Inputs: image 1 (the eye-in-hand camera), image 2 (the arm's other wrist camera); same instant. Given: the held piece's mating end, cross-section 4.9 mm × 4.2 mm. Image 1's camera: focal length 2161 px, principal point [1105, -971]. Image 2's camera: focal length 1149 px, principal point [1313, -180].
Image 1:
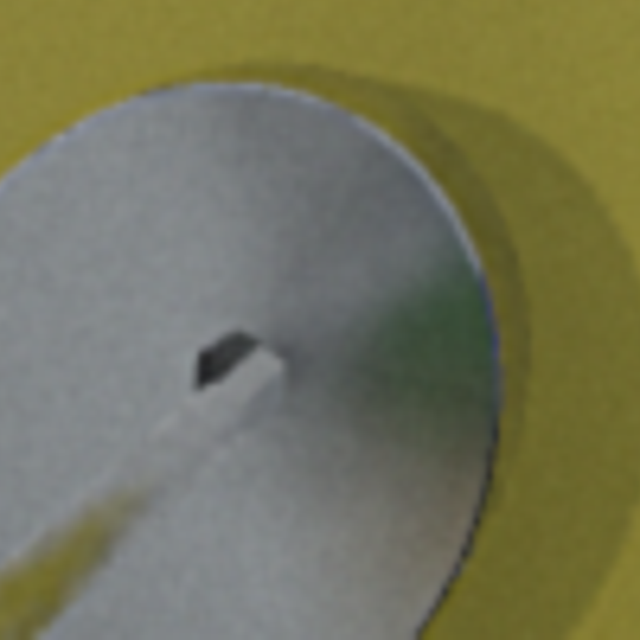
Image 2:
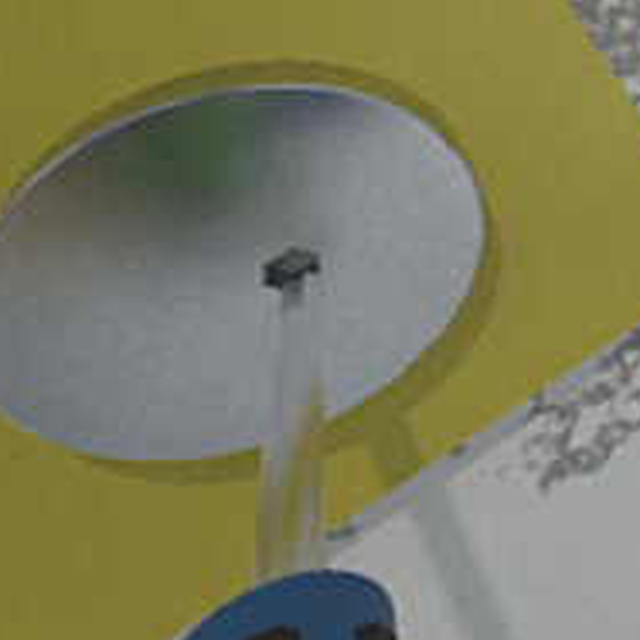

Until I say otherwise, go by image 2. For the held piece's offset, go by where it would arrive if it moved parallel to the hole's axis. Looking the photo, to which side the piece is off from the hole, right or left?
Right
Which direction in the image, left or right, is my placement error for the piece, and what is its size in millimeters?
Right, 1 mm
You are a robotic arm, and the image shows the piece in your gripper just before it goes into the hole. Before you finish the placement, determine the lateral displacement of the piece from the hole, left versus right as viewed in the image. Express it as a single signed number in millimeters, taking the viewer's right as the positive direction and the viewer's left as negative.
+1 mm
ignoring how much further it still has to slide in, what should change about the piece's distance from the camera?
make it closer
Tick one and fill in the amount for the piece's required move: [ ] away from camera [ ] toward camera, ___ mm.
Toward camera, 2 mm
